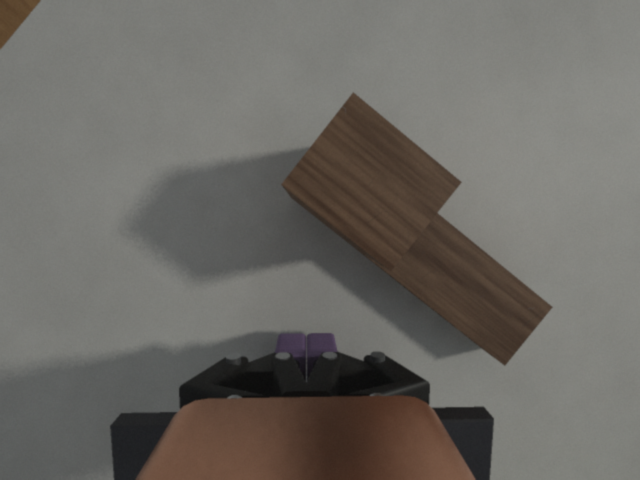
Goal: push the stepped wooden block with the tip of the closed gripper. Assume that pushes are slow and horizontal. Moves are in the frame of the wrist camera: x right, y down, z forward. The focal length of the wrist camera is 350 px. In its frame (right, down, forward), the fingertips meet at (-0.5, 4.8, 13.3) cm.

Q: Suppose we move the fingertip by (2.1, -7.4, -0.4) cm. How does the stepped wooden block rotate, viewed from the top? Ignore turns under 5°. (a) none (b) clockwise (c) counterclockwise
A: b

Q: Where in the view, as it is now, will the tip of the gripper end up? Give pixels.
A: (363, 169)

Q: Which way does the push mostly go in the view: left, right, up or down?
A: up

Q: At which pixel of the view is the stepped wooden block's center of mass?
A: (395, 227)
